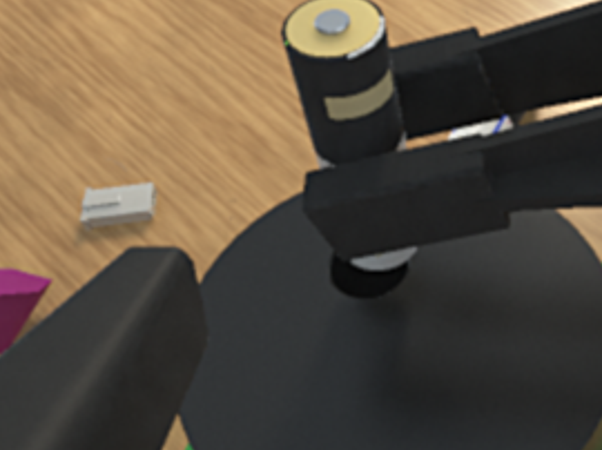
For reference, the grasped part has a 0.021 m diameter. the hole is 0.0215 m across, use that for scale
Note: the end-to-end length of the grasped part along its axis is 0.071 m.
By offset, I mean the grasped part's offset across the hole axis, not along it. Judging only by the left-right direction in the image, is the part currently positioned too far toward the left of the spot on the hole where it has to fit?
No
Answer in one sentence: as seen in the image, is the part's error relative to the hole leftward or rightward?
Its error is rightward.
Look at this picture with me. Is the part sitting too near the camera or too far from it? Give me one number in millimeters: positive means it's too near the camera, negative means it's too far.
+1.5 mm
